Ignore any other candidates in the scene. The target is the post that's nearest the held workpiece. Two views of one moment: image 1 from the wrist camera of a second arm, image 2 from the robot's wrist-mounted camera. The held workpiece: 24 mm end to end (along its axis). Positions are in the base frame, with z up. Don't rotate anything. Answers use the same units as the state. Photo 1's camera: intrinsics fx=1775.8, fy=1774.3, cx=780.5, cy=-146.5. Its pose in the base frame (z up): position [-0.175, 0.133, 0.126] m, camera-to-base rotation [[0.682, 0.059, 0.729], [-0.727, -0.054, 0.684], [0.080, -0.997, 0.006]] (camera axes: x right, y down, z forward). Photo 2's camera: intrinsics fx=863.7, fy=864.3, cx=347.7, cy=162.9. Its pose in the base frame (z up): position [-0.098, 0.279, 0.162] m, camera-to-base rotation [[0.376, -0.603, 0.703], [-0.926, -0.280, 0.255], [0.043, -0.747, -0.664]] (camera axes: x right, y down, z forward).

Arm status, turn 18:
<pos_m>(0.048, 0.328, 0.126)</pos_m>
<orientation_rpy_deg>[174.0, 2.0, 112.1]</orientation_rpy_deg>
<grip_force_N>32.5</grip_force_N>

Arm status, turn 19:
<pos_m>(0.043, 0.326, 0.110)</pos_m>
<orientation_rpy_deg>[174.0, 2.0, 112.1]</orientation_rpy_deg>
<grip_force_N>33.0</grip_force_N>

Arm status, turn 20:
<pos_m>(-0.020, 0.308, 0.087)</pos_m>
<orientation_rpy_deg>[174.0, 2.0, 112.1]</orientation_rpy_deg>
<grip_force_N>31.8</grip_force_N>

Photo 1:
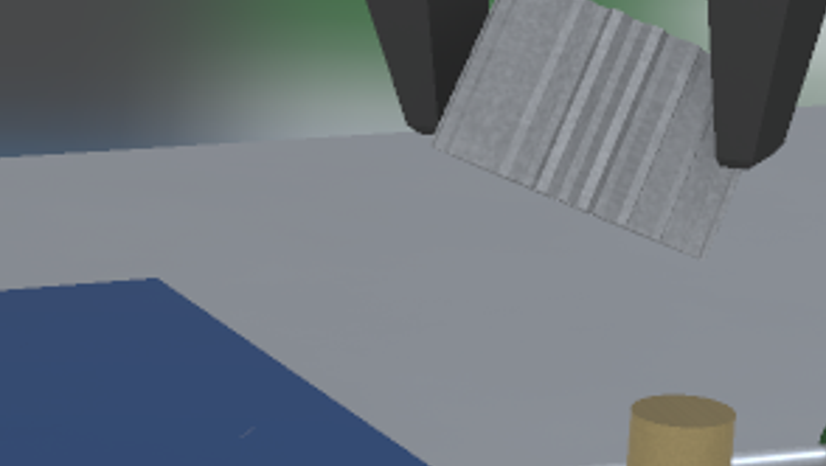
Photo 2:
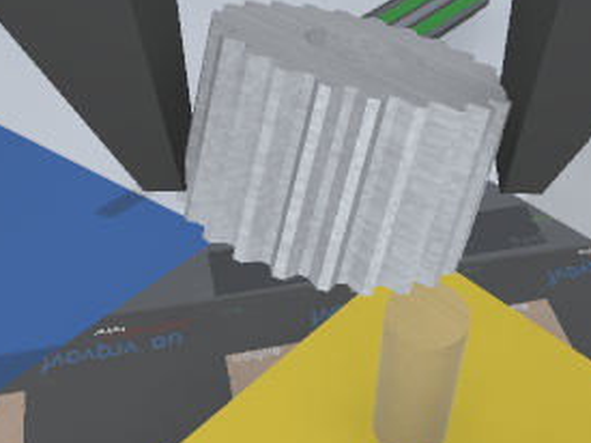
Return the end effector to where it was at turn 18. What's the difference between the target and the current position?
(0.068, 0.020, 0.039)
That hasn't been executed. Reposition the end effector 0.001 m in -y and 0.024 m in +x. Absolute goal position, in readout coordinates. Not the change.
(0.004, 0.307, 0.087)
